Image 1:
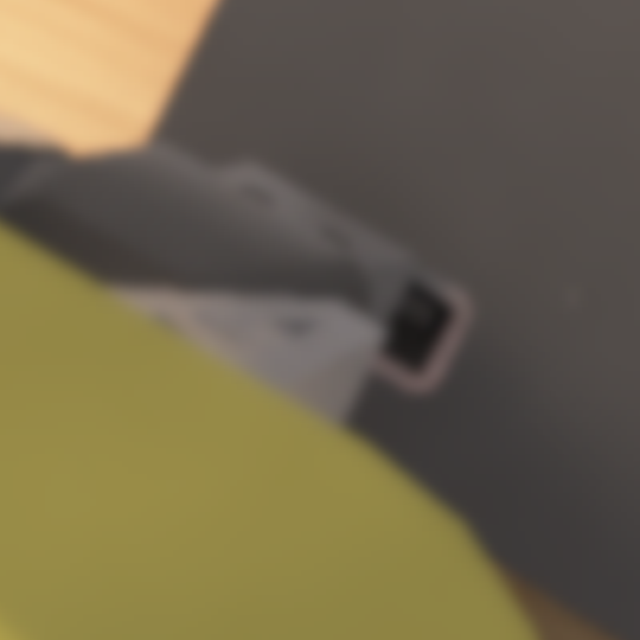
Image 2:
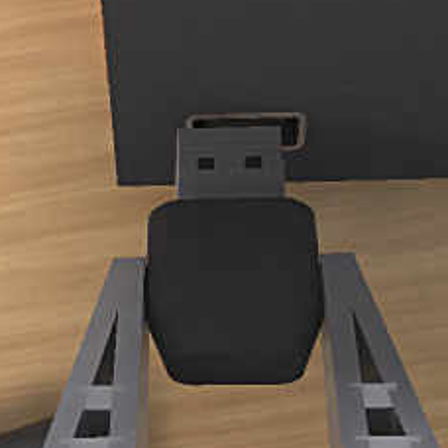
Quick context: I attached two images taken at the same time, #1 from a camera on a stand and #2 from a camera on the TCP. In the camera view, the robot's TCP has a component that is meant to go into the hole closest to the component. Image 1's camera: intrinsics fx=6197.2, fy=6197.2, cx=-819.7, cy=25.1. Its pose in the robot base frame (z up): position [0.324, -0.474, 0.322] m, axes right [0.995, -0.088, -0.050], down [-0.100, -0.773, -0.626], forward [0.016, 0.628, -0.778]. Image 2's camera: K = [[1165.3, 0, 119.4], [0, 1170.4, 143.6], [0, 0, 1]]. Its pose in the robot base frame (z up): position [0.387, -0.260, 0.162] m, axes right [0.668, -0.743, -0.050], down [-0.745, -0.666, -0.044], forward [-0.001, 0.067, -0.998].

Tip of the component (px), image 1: (319, 242)
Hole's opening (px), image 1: (352, 289)
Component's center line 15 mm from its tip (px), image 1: (211, 262)
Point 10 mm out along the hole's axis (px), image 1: (285, 308)
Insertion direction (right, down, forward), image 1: [0.55, -0.07, 0.83]
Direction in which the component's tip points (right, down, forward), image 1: [0.56, -0.05, 0.83]
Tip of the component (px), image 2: (228, 139)
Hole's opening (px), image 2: (245, 132)
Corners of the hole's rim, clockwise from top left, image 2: (192, 119), (299, 116), (297, 145), (192, 148)
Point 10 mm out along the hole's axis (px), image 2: (250, 197)
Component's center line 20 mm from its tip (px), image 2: (232, 280)
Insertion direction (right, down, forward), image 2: [0.01, -0.75, 0.67]
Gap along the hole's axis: 3.1 mm
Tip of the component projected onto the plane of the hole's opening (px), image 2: (227, 119)
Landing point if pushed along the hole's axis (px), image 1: (339, 237)
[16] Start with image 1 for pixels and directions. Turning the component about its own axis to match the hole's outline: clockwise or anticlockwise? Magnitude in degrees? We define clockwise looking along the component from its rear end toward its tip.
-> Clockwise, 2°
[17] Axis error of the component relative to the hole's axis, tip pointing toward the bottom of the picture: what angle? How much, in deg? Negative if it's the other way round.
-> 2
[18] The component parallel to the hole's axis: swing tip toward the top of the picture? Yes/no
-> Yes
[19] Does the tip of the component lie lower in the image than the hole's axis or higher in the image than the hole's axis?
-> Higher
